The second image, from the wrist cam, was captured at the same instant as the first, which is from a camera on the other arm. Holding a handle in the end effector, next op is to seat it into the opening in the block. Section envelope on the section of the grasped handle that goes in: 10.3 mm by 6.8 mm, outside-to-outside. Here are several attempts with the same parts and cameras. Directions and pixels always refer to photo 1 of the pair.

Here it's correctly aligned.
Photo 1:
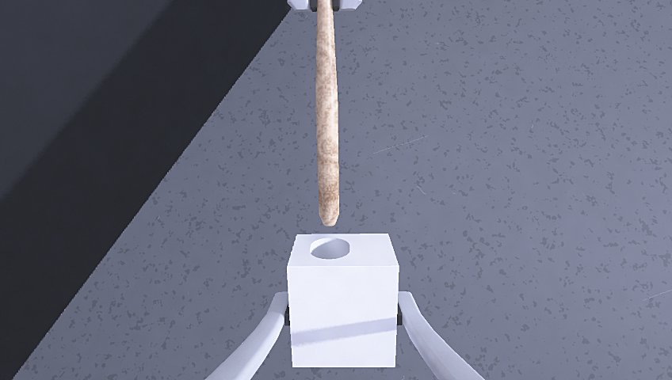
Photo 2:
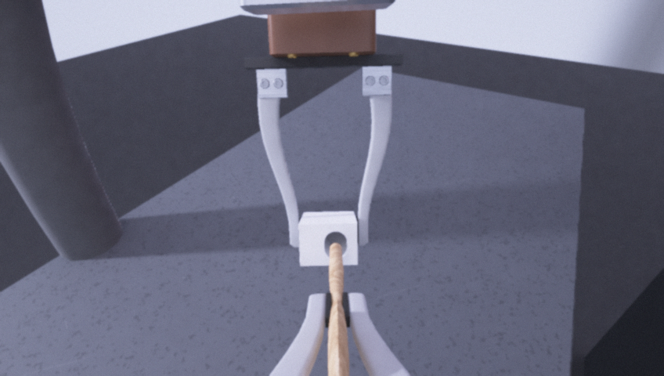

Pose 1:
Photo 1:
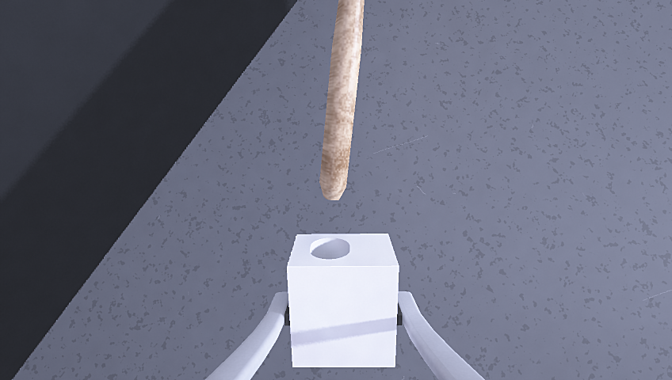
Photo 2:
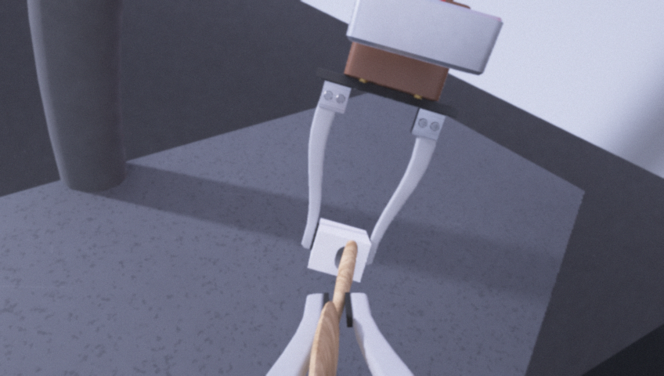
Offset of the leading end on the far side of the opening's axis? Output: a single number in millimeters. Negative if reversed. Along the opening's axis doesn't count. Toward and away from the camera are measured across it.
-15
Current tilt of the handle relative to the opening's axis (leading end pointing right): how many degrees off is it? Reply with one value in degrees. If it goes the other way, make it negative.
-7
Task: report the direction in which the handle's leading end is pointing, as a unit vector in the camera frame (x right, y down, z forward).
[-0.10, 0.97, 0.21]
